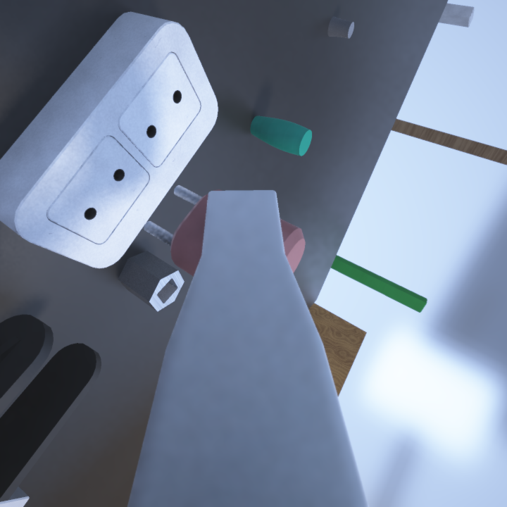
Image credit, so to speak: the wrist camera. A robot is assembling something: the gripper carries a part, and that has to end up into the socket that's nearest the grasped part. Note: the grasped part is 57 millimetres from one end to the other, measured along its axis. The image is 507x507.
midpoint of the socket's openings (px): (105, 194)
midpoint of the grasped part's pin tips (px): (162, 207)
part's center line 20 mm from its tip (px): (200, 228)
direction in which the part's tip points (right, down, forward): [-0.82, -0.45, 0.35]
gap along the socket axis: 20 mm
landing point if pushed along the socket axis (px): (129, 189)
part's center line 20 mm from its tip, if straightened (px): (200, 227)
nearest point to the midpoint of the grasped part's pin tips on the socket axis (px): (139, 214)
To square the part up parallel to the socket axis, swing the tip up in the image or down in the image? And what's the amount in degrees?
down, 1°
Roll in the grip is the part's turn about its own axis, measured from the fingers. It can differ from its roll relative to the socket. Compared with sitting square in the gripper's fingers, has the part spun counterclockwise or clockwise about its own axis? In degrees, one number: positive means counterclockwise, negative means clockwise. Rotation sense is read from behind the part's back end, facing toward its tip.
18
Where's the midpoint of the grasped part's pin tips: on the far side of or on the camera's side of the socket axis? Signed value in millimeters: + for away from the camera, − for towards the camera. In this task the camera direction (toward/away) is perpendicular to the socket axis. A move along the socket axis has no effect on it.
9
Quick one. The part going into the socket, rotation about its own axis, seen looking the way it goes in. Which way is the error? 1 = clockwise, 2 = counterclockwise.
1
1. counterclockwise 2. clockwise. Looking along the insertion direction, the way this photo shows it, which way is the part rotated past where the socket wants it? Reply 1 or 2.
2
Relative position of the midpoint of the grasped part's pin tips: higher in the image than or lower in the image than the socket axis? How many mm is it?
higher, 7 mm
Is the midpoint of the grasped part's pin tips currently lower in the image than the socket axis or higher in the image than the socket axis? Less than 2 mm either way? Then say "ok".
higher
